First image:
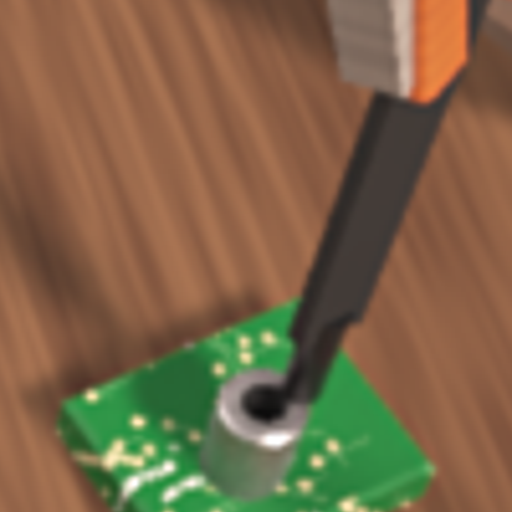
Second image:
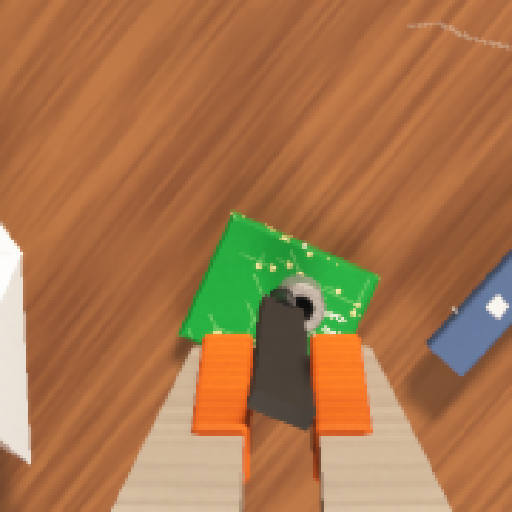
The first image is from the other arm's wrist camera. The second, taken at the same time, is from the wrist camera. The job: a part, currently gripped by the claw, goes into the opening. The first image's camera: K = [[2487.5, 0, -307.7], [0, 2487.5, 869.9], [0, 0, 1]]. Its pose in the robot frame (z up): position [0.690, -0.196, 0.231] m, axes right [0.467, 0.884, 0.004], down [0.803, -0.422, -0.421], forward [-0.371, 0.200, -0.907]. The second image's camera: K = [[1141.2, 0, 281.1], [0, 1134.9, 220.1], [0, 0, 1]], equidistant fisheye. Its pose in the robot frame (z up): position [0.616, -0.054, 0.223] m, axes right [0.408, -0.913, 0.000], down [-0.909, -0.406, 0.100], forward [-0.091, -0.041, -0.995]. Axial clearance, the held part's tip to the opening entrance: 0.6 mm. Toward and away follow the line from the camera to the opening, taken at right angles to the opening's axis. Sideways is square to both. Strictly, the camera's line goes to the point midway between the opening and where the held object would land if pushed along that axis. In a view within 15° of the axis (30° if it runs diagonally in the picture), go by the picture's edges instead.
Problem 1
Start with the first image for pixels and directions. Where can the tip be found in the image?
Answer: (301, 389)

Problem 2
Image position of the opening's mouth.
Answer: (264, 403)

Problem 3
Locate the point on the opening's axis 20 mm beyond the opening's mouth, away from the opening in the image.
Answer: (309, 280)

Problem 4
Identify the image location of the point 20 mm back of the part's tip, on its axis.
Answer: (348, 265)

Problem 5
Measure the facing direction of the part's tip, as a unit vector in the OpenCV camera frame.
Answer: [0.00, 0.42, 0.91]

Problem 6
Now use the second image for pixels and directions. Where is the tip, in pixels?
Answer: (281, 298)

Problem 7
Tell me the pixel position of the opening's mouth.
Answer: (300, 309)

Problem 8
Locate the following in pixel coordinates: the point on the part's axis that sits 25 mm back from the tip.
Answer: (281, 324)

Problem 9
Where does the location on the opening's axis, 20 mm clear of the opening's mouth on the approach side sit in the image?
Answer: (302, 330)

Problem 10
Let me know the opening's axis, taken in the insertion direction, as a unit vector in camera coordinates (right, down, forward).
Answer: [0.00, -0.10, 1.00]

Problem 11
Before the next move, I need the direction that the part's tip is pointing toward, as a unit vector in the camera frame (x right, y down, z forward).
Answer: [0.00, -0.10, 1.00]

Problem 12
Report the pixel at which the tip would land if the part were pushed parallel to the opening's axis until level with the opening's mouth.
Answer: (281, 297)

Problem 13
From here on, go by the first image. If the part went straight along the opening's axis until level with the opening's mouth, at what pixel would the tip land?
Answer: (299, 392)

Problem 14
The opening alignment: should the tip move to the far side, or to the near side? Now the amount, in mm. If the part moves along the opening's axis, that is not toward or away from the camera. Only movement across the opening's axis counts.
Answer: 3 mm to the near side

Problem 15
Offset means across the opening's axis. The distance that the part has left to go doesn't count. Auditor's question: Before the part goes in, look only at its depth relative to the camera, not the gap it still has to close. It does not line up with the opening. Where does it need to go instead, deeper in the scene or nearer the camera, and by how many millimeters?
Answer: Nearer the camera, 3 mm

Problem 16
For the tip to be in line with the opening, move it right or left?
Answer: left

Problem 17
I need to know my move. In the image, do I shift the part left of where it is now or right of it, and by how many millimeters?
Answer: Left of it, 3 mm

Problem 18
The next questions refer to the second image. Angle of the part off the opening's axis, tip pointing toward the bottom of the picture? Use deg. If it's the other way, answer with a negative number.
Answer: 0
